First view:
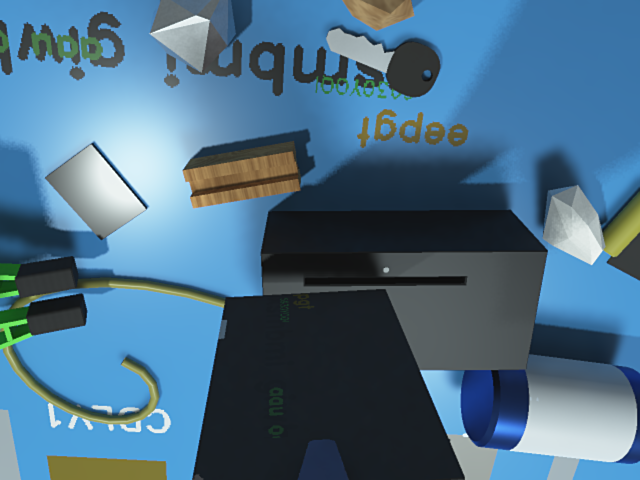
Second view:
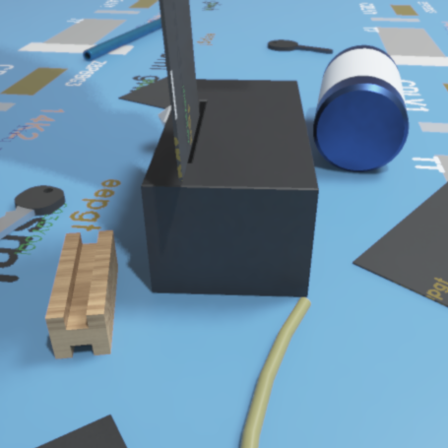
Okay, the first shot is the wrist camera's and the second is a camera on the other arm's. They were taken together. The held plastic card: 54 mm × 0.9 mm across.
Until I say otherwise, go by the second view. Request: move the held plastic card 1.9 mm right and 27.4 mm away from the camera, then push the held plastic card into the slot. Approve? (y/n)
No. Swing the held plastic card's rear end 3° right and 4° towards the camera, pivoting on its tip. Then make that move, and guide it straight in.
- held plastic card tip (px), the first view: (306, 293)
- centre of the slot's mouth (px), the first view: (385, 281)
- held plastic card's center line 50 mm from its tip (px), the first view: (316, 380)
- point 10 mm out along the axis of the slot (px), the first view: (389, 295)
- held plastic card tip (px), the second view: (190, 143)
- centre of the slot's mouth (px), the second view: (196, 127)
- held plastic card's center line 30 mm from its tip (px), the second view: (180, 37)
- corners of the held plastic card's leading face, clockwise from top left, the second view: (196, 117), (199, 117), (183, 179), (179, 179)
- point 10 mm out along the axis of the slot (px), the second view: (194, 99)
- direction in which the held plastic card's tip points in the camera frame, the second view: [0.05, 0.86, 0.50]
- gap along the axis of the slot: 5.9 mm
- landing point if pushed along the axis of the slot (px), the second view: (191, 161)
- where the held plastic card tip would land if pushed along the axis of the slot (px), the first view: (306, 285)
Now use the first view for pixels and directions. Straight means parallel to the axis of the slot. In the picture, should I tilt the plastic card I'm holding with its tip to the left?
No
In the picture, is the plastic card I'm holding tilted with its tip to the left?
Yes
